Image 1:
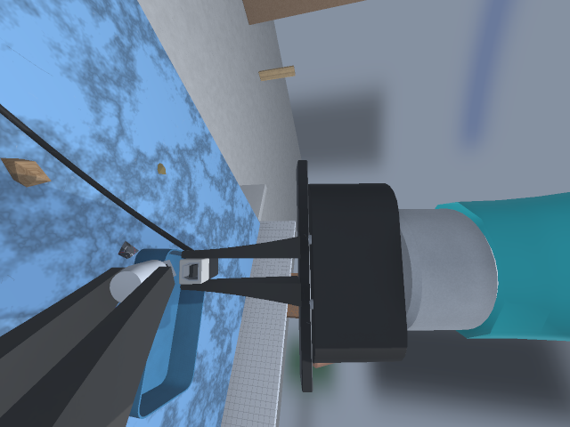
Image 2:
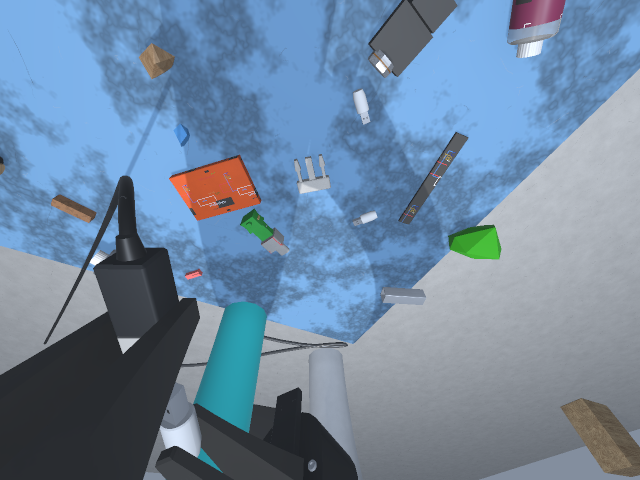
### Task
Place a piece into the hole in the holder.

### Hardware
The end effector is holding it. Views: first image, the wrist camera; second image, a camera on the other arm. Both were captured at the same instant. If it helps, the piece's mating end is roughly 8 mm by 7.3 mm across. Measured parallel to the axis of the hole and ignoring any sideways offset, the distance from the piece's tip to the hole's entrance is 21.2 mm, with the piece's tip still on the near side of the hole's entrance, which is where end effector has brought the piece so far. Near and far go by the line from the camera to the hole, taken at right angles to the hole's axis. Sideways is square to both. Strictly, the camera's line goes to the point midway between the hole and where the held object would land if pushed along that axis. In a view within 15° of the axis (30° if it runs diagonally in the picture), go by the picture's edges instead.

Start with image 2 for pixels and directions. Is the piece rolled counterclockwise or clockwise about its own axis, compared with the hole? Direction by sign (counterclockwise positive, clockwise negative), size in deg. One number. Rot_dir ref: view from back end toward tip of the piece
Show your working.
Across its tip, its midline runs from (161, 398) to (178, 382)
Matched to the hole, that would run from (165, 398) to (175, 382)
So it's rolled about 24° counterclockwise
Final answer: 24
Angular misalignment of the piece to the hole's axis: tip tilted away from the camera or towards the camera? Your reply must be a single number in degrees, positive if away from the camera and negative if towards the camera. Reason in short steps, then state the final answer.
Tip at (170, 390)
30 mm back along its center line: (185, 447)
If it were straight, that would be at (184, 441)
The difference has a component of 5.7 px towards the camera
At about 2.17 px/mm, that's 5.7 / 2.17 = 2.6 mm
Its back end leans asin(2.6 / 30) = 5° that way, so its tip points away from the camera
Final answer: 5
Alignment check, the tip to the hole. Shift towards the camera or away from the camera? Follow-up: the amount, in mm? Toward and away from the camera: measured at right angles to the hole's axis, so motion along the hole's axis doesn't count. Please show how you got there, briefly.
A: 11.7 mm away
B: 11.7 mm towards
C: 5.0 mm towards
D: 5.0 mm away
Image 2: tip at (170, 390), hole at (160, 355)
Image 1: tip at (165, 270), hole at (190, 271)
Let g be the gap along the axis, d the offset away from image 2's camera, and s the offset to the right in image 2
s ≈ 0.0 mm
In image 2 it looks 13.3 mm out along the axis: 0.77 g - 0.63 d = 13.3
In image 1 it looks 10.2 mm out along the axis: 0.35 g + 0.55 d + 0.76 s = 10.2
Solving: g = 21.3 mm, d = 5.0 mm
Final answer: C
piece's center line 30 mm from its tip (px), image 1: (131, 284)
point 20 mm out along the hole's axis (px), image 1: (175, 276)
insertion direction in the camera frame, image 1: [-0.03, 0.12, 0.99]
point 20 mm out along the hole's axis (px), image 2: (172, 397)
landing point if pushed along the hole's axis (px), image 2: (157, 346)
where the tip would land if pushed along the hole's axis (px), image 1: (183, 266)
